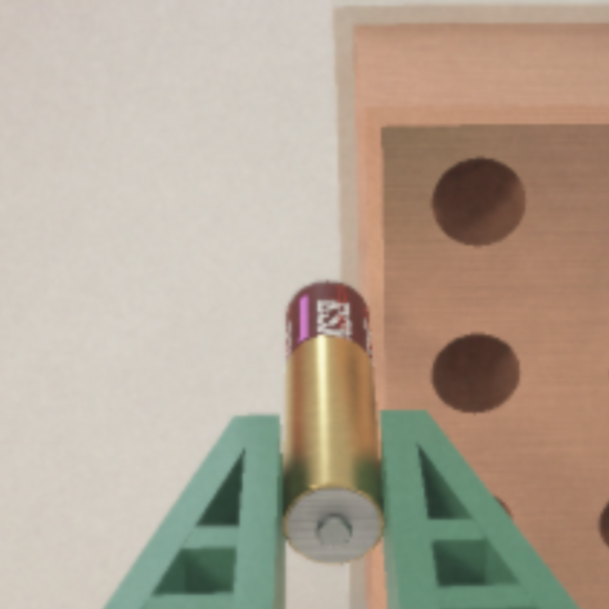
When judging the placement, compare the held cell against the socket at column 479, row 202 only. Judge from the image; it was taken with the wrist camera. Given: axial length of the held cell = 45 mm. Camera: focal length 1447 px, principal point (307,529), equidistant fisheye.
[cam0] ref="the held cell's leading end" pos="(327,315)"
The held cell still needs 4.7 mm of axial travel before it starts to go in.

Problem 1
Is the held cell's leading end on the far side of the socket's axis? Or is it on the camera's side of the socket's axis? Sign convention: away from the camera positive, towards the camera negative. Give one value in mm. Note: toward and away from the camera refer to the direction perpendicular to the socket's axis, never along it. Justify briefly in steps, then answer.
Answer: Tip at (327,315), socket at (479,202)
Gap along the axis ≈ 4.7 mm
Pushed straight in, it lands at (327,300)
Its miss has a component of 73.8 px away from the camera
Scale that way ≈ 7.22 px/mm
Offset = 73.8 / 7.22 = 10.2 mm
So: 10.2
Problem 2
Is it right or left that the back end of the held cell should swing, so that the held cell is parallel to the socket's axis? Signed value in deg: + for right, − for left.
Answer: 1
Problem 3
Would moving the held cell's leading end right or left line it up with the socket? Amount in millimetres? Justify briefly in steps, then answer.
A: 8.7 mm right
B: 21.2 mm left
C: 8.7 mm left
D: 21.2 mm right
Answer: Tip at (327,315), socket at (479,202)
Gap along the axis ≈ 4.7 mm
Pushed straight in, it lands at (327,300)
Its miss has a component of 166.0 px left
Scale that way ≈ 7.84 px/mm
Offset = 166.0 / 7.84 = 21.2 mm
So: D
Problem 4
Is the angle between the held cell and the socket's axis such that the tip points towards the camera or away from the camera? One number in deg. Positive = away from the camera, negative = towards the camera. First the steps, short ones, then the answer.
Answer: Tip at (327,315)
30 mm back along its center line: (331,448)
If it were straight, that would be at (331,430)
The difference has a component of 18.2 px away from the camera
At about 8.03 px/mm, that's 18.2 / 8.03 = 2.3 mm
Its back end leans asin(2.3 / 30) = 4° that way, so its tip points towards the camera
So: -4
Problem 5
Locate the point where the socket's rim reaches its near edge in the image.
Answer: (473,158)
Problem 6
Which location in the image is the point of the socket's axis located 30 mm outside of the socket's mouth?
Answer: (509,298)
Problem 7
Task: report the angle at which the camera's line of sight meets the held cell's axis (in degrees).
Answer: 29
